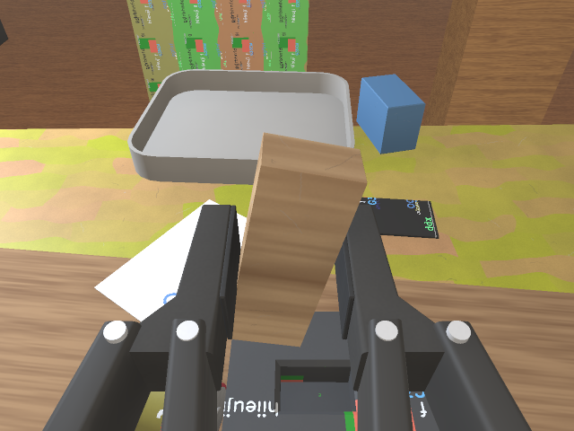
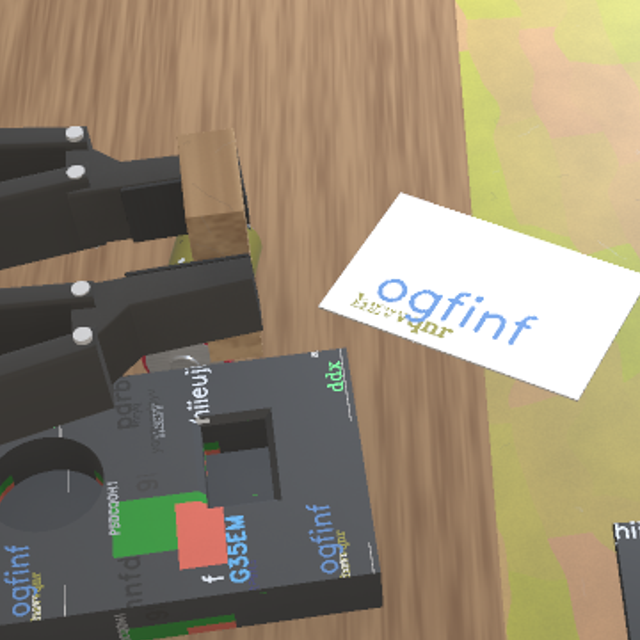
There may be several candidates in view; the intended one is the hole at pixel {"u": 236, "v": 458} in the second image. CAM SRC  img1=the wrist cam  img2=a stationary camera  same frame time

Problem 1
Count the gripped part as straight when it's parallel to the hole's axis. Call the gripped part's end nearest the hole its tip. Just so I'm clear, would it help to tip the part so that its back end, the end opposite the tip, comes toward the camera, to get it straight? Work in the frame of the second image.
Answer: No

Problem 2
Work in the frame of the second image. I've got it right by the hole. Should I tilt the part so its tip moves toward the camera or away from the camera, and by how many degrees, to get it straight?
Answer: Tip toward the camera, 11°

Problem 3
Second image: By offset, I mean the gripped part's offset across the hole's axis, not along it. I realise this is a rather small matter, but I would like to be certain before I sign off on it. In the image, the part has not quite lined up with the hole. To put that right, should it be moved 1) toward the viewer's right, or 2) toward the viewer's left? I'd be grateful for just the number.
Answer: 2

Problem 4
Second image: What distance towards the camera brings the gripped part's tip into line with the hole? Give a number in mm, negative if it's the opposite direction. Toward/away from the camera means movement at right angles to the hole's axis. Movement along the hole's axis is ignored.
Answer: 19.2

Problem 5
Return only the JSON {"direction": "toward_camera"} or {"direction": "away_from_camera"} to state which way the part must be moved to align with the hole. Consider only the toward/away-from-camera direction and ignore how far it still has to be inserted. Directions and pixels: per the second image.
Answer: {"direction": "toward_camera"}
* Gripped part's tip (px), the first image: (264,324)
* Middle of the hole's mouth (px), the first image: (317,385)
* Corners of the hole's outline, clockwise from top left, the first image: (280,363), (351,364), (357,409), (279,409)
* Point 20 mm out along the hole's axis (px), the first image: (319,358)
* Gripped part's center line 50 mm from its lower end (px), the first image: (295,218)
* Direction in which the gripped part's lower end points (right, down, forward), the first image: [-0.20, 0.73, 0.65]
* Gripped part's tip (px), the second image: (232,319)
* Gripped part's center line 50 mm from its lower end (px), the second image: (216,217)
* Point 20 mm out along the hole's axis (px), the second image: (229,411)
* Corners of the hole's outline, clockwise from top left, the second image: (199,422), (264,413), (273,495), (206,504)
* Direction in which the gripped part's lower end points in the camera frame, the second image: [-0.02, 0.55, 0.83]
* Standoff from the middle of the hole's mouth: 34.8 mm
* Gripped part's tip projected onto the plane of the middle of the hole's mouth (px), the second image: (244,402)
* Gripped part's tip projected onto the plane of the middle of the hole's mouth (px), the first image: (267,376)

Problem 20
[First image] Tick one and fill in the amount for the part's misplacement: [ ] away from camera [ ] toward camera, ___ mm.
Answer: Away from camera, 3.4 mm

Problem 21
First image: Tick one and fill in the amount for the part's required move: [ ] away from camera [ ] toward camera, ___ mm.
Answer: Toward camera, 3.4 mm
